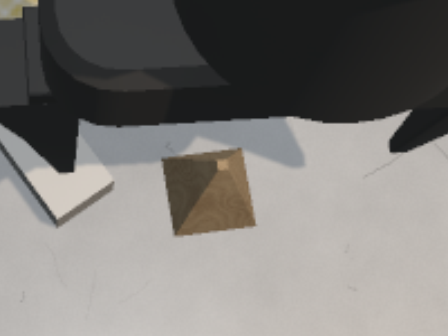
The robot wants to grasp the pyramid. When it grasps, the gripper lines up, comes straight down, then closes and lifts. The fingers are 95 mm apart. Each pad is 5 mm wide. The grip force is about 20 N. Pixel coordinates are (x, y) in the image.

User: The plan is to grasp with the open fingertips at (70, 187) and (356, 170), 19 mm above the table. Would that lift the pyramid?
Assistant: Yes.
